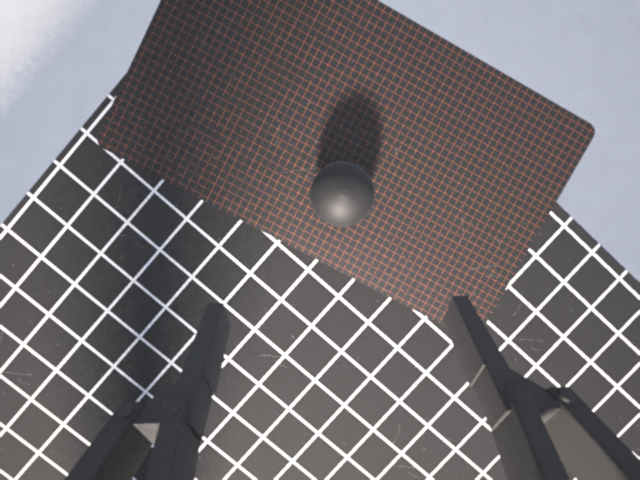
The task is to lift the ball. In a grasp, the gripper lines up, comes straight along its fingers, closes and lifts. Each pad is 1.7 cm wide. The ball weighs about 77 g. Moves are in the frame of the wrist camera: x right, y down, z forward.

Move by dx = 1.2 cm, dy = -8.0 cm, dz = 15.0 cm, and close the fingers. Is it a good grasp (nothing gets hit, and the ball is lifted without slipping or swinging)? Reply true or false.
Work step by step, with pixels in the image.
Open fingertips: (287, 190) and (394, 188)
Their height above the table: 4.2 cm
Way in: clear.
The fingers overlap it by 2.4 cm from their tips.
Width at the pads: 6.0 cm
Once gripped, the pads press on it about 15° from head-on.
Weight: about 77 g
Center of mass: (342, 194)
The pads can hold that.
Answer: true

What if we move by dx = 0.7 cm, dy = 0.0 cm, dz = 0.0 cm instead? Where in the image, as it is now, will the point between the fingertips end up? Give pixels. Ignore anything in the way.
(354, 311)

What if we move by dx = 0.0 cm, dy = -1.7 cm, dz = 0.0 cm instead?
(338, 274)

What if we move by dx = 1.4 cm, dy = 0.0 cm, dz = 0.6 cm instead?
(366, 308)

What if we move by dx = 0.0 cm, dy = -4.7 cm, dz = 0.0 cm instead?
(338, 208)

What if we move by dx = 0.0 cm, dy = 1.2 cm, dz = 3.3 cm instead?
(334, 319)

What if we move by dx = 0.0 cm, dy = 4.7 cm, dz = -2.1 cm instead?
(341, 444)

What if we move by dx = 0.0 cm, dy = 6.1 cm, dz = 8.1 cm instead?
(331, 370)

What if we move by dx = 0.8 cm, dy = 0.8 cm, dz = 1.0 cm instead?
(354, 323)
